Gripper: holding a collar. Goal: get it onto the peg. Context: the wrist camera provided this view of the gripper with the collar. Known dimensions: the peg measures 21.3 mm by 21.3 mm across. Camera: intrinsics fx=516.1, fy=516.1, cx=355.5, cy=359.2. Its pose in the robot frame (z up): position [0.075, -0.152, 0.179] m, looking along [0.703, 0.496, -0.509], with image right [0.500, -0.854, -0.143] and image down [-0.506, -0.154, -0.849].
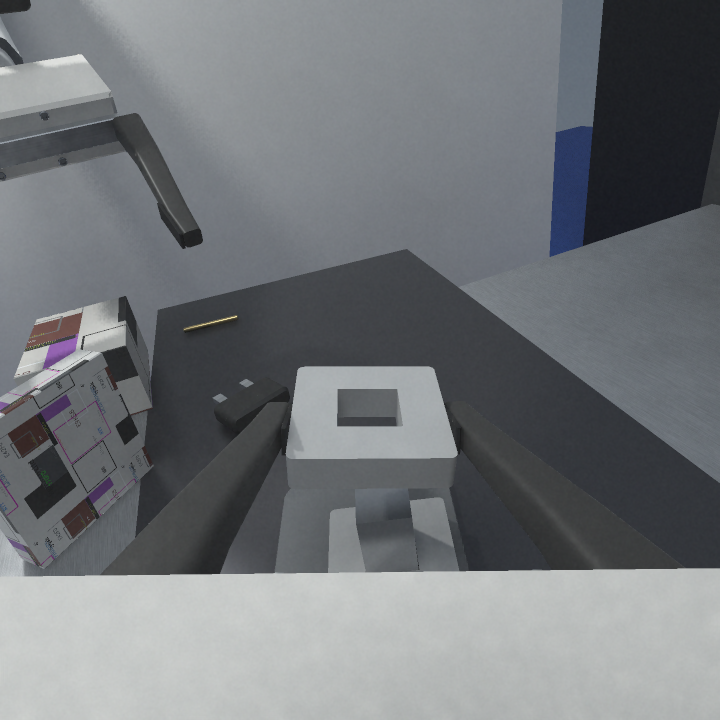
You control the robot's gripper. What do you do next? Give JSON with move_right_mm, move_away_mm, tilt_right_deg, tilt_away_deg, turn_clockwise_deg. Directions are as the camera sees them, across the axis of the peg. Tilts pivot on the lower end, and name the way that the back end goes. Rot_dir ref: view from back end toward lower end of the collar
{"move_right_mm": 1.3, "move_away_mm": -0.1, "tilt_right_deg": -9, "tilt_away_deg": 1, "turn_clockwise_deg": 0}

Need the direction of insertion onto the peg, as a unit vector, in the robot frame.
[0.00, 0.00, -1.00]

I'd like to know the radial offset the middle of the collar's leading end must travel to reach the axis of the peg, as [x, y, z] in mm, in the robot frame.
[0.7, -1.1, 0.0]

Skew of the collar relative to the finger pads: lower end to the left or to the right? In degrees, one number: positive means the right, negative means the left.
0

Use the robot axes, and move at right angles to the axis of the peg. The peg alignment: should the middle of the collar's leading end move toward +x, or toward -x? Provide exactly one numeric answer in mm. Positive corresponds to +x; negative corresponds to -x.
+1
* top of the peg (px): (382, 499)
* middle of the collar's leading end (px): (367, 435)
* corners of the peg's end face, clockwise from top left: (354, 483), (406, 477), (412, 517), (355, 524)
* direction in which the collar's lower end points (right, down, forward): [-0.01, 0.86, 0.52]
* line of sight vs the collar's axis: 51°

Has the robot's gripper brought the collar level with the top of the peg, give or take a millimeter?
no
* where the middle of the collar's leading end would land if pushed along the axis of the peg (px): (378, 500)
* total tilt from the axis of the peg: 9°
